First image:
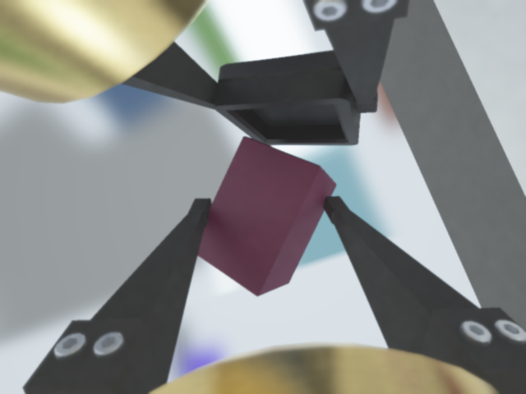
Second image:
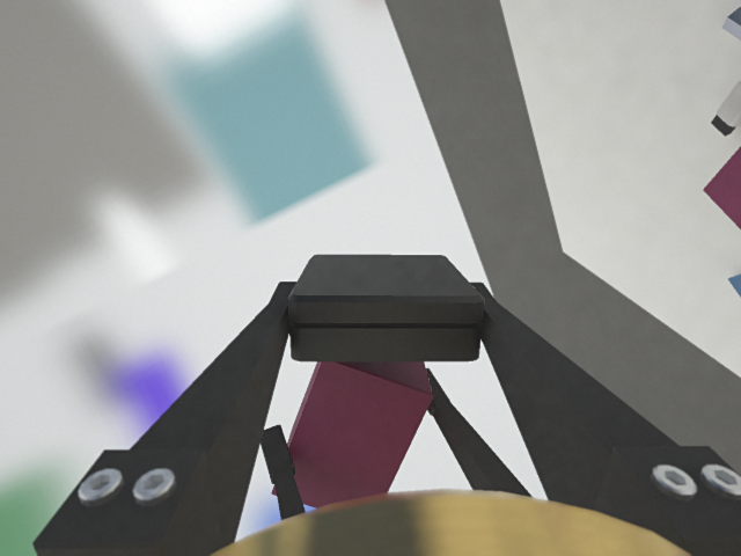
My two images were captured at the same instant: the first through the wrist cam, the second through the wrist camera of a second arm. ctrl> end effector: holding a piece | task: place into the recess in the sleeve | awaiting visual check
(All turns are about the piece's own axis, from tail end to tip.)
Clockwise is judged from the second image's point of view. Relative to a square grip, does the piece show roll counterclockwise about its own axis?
No
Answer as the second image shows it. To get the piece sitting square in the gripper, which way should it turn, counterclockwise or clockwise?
Counterclockwise
